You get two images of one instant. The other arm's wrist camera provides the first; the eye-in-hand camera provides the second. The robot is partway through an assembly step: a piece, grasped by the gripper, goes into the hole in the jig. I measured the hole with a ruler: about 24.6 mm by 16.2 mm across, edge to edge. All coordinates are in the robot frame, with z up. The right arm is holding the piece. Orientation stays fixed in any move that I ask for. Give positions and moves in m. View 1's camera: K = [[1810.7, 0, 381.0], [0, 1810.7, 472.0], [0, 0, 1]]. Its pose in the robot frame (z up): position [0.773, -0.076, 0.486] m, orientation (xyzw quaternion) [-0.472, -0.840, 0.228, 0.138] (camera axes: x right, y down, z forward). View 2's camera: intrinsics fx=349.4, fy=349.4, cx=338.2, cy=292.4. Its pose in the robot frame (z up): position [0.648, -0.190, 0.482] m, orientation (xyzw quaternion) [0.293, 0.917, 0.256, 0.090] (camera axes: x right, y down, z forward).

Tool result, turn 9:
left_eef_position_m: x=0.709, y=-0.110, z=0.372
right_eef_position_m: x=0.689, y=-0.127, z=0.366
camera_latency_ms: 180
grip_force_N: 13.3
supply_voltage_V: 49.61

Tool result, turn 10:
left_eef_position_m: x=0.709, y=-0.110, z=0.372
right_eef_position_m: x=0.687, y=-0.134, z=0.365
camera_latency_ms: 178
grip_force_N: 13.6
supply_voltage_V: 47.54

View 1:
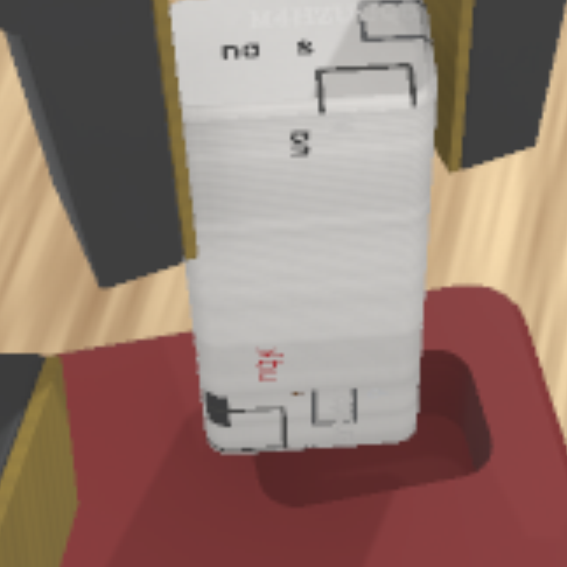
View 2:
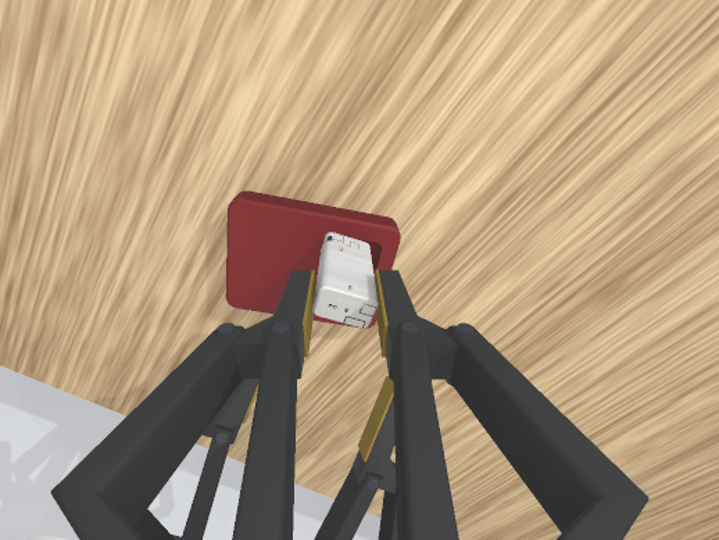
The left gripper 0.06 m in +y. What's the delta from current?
x=0.000, y=0.060, z=0.000
